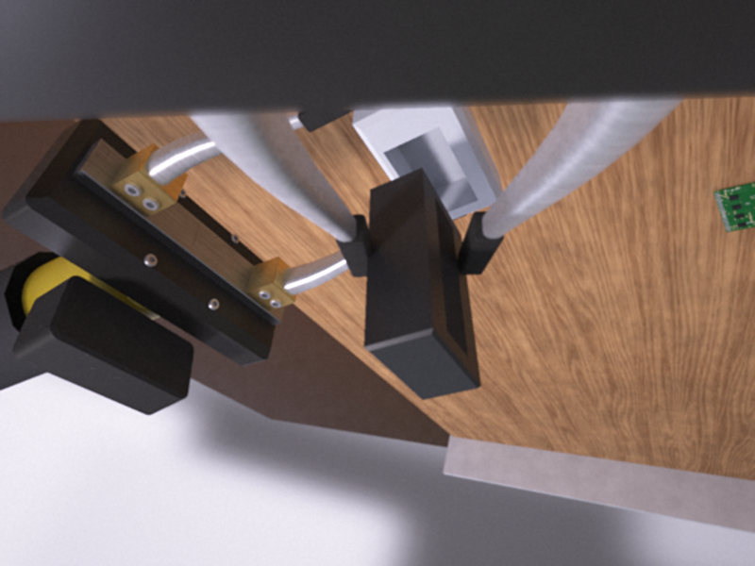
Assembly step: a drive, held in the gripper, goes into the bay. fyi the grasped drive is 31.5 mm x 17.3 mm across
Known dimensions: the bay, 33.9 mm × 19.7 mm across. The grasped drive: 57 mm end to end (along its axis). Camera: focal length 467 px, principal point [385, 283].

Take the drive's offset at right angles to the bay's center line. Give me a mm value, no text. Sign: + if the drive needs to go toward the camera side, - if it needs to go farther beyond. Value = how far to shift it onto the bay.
0.7
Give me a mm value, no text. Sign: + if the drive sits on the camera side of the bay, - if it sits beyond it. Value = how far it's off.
-0.7
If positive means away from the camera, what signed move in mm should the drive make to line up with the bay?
-0.7 mm
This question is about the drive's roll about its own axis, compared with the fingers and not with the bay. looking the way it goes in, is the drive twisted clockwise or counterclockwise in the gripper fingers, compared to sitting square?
counterclockwise
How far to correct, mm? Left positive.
-5.6 mm
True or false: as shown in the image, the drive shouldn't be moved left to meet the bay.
True
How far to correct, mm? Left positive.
-5.6 mm
